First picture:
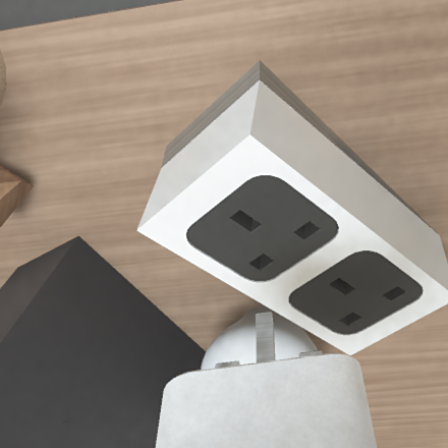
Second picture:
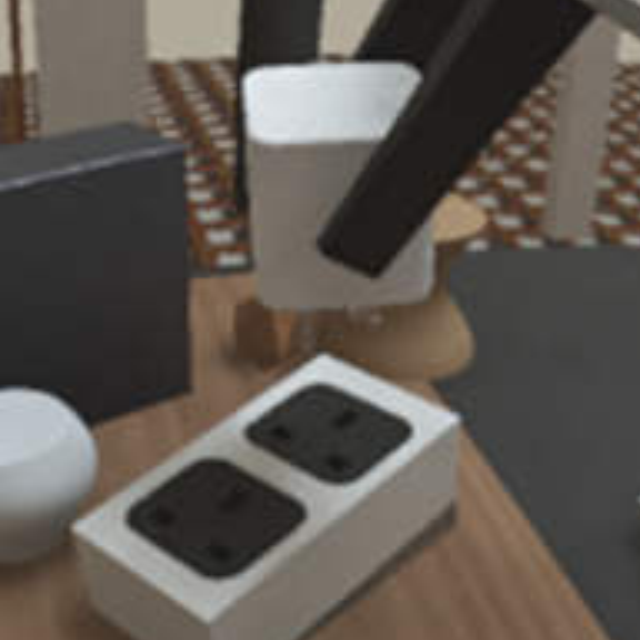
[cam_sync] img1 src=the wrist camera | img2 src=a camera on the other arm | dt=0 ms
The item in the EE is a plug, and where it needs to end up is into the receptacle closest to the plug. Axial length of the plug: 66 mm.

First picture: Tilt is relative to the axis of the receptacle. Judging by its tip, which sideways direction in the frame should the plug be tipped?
Right
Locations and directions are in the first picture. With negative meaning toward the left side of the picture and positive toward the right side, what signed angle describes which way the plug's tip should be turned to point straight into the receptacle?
+6°
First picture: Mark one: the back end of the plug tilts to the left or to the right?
right
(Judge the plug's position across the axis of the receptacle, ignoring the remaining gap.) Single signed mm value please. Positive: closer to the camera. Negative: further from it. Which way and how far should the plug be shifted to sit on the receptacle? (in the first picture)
-4.2
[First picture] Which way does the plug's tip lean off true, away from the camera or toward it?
Away
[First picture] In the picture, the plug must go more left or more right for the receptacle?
More left
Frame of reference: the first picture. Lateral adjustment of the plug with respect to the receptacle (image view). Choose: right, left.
Left
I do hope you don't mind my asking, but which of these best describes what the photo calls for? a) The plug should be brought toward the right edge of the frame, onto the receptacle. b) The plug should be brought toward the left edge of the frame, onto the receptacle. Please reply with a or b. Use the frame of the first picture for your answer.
b
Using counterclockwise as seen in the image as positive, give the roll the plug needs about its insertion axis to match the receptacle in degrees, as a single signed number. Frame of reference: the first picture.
43
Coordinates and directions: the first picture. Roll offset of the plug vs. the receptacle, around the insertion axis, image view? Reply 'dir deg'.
cw 43
